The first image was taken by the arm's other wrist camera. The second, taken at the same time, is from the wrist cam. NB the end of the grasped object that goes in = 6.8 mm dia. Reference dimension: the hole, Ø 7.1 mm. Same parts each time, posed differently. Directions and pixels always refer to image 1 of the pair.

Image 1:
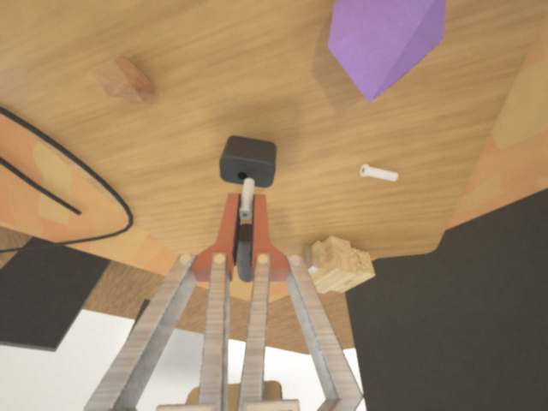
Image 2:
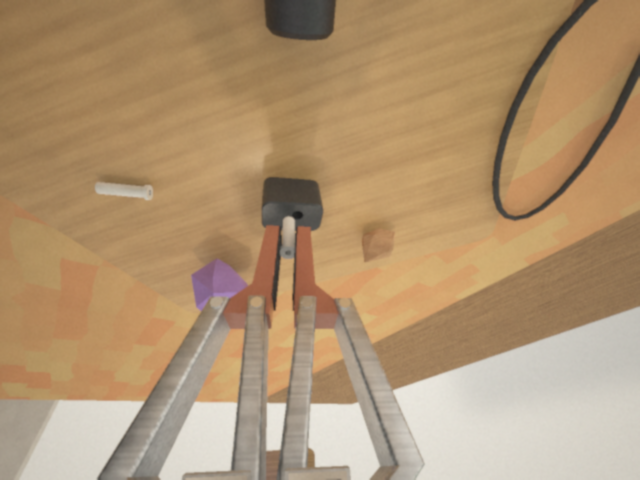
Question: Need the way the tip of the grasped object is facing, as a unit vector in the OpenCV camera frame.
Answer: [0.03, -0.80, 0.60]

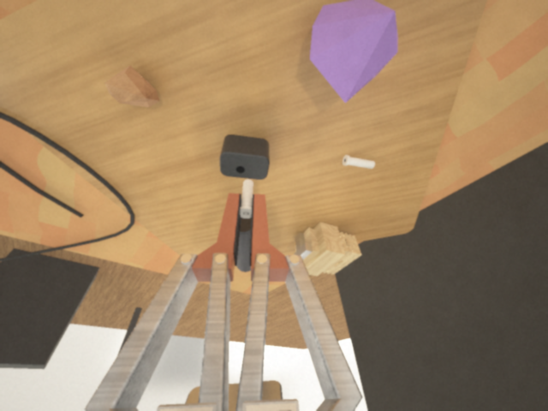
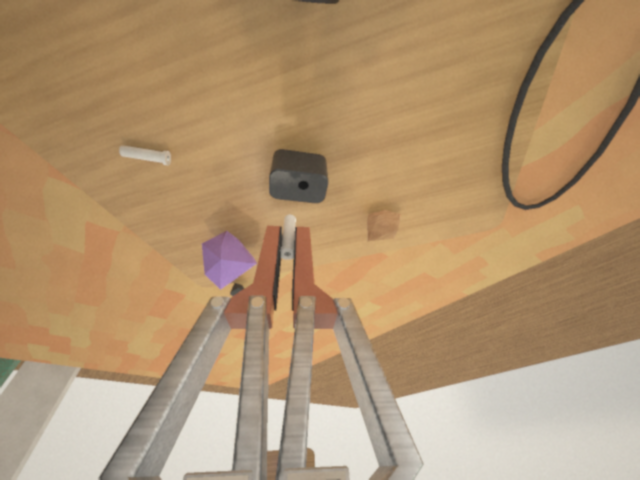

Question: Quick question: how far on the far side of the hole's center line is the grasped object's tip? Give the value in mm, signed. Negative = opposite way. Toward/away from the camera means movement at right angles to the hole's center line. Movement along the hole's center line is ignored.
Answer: -8.1

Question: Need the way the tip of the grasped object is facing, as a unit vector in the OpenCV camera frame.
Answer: [-0.03, -0.73, 0.68]

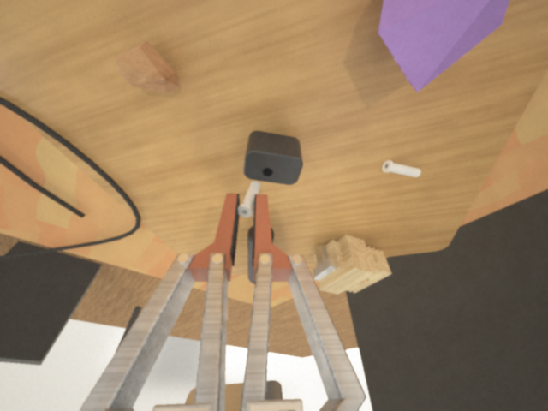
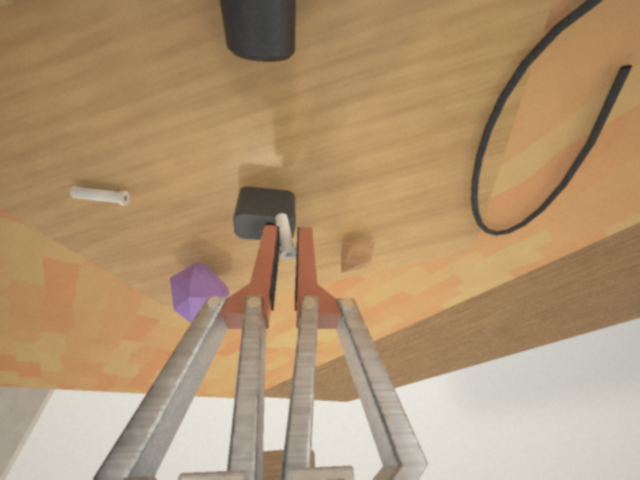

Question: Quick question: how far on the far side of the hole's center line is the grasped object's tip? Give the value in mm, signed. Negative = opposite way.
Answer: 9.9

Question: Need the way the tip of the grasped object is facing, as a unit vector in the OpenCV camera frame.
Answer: [0.18, -0.66, 0.73]

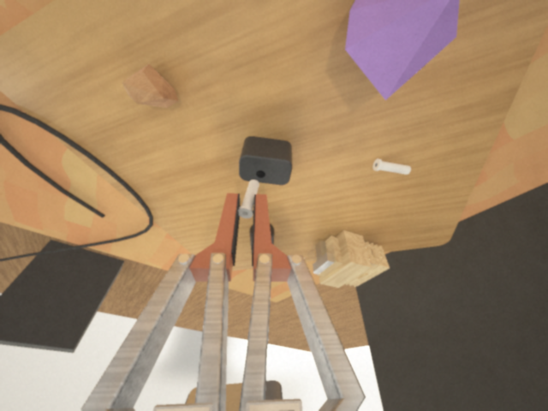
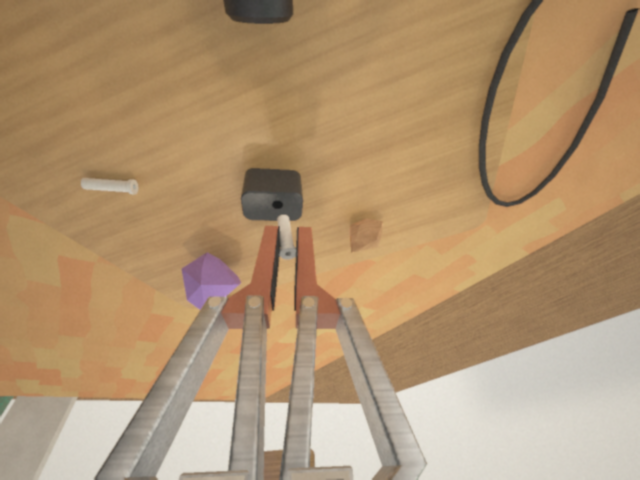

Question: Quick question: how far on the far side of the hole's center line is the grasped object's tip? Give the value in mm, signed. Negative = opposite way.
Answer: -0.9

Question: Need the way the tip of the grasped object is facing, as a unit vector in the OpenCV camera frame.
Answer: [0.14, -0.72, 0.68]

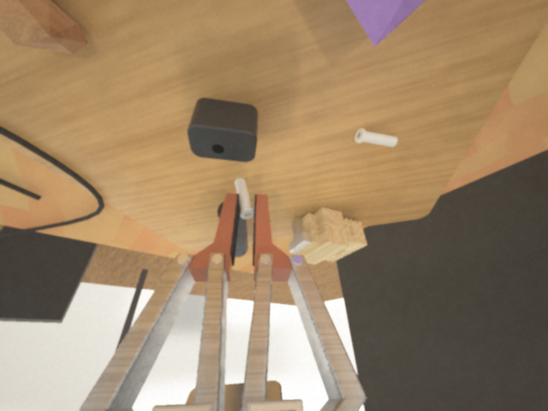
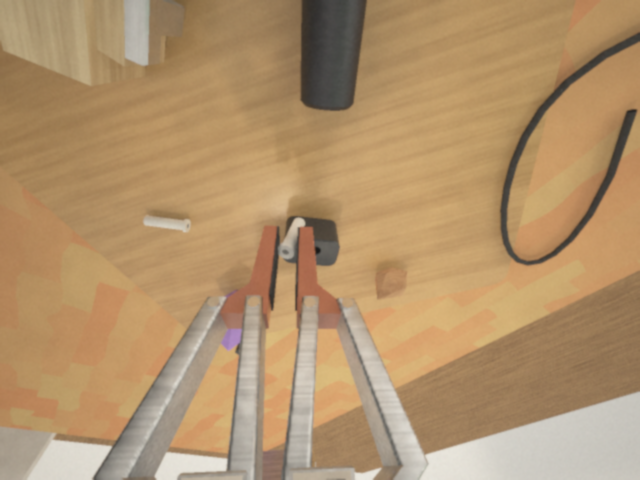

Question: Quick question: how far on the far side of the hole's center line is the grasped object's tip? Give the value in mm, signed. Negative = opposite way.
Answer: 22.2

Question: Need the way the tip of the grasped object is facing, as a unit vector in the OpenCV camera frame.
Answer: [-0.27, -0.79, 0.55]
